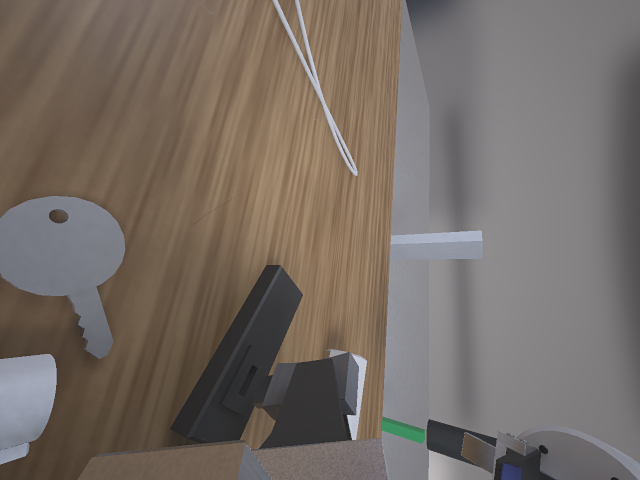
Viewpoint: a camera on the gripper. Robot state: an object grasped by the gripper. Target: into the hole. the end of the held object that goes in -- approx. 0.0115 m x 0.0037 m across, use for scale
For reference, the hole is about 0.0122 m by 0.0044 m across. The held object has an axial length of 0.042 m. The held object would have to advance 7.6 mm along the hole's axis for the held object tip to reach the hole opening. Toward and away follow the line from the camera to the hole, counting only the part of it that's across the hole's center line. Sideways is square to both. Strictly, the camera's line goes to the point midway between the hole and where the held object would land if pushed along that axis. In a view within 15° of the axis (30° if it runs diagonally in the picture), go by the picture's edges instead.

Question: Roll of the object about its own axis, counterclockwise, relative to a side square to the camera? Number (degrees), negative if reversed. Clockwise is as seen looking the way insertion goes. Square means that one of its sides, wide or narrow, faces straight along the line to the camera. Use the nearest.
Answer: -34

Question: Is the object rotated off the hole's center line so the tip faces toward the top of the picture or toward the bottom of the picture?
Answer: Down

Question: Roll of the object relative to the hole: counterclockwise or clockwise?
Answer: Clockwise

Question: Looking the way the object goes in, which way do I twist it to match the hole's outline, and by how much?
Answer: Counterclockwise, 13°

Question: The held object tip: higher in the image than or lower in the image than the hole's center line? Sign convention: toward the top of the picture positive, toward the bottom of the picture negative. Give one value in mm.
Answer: -3

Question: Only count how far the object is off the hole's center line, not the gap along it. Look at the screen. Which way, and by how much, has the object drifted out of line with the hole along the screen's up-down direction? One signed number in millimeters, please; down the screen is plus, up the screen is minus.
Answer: +3 mm
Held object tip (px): [259, 392]
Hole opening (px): [248, 380]
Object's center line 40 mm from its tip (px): [347, 382]
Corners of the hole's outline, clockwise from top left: [252, 364], [257, 368], [244, 397], [238, 393]
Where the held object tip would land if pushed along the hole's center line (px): [246, 387]
